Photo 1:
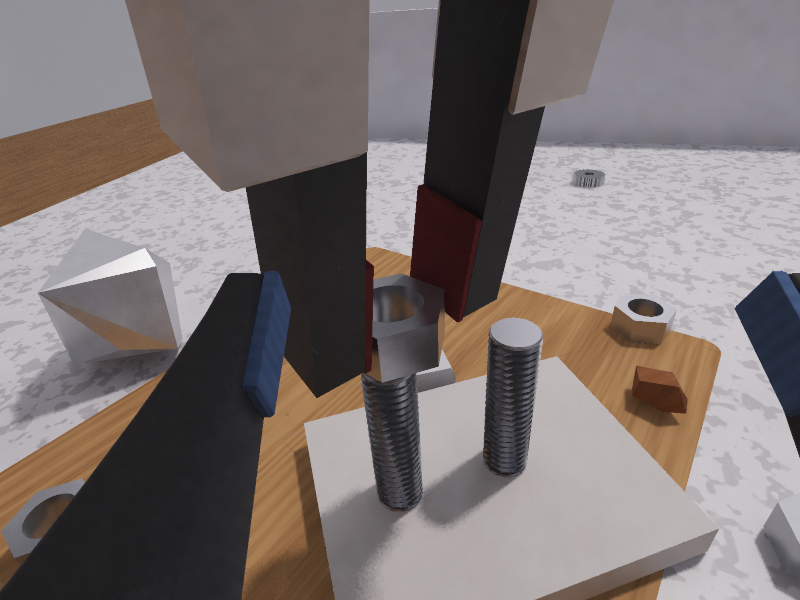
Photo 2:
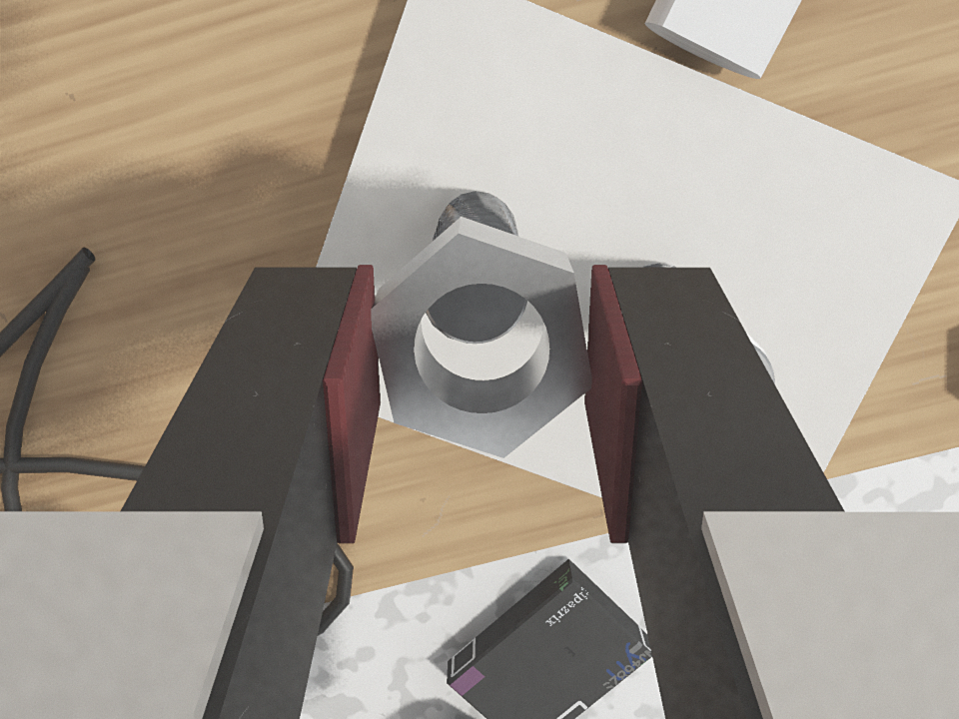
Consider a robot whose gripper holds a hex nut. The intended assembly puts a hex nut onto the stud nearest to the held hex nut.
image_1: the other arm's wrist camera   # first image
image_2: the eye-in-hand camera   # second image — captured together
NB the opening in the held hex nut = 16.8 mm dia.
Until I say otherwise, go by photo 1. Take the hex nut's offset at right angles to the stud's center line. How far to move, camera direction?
1.4 mm away from the camera.
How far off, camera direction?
1.4 mm too close to the camera.
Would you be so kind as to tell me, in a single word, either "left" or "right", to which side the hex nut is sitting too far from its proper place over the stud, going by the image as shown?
right
